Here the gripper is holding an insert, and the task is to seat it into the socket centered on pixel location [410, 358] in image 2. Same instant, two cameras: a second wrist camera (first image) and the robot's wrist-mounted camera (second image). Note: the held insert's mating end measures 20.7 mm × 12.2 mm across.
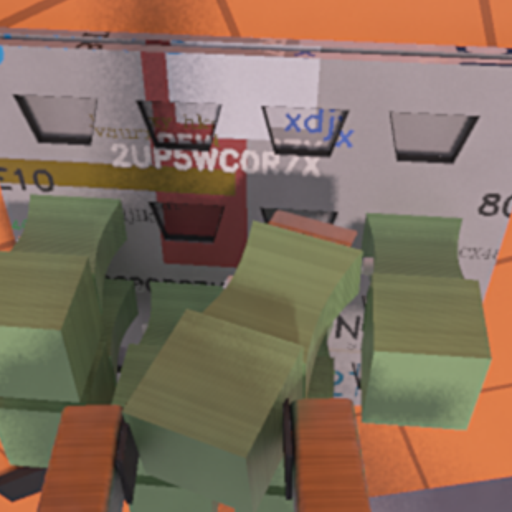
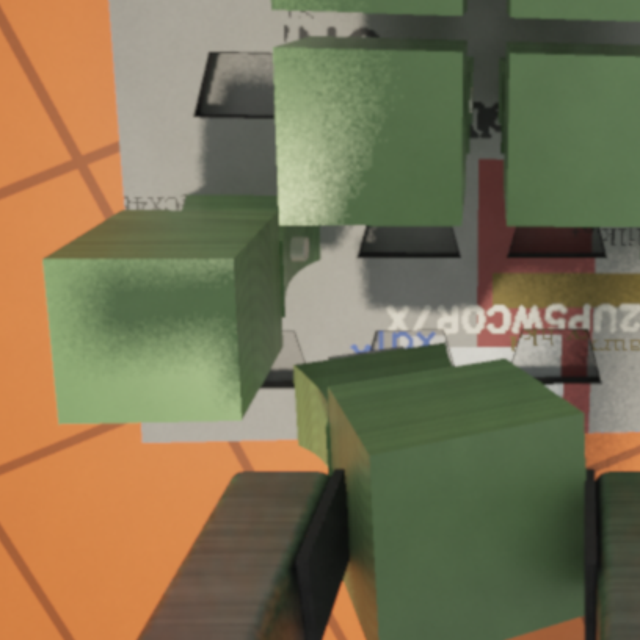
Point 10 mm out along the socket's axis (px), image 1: (301,153)
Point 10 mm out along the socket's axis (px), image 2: (406,377)
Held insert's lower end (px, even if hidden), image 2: (366,381)
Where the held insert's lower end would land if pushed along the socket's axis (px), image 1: (321,167)
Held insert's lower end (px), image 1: (317,238)
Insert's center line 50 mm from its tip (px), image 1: (230,395)
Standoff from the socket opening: 32 mm
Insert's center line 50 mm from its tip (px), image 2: (441,480)

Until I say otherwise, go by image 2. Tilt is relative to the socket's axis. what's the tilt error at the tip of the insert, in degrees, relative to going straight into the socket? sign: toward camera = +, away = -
-14°

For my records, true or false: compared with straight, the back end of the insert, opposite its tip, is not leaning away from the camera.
True
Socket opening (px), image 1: (303,132)

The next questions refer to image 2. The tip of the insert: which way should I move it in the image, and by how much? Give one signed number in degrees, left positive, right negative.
-17°
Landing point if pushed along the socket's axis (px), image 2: (385,318)

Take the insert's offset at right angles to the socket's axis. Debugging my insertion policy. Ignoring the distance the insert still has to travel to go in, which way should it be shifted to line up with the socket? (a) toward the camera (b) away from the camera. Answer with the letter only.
b

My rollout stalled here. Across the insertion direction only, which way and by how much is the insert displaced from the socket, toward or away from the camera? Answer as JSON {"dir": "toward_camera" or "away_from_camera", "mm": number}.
{"dir": "toward_camera", "mm": 8}

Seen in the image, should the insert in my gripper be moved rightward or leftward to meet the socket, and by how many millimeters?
Rightward, 7 mm

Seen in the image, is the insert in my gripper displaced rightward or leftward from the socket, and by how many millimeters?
Leftward, 7 mm
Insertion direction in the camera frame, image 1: [0.10, -0.75, 0.65]
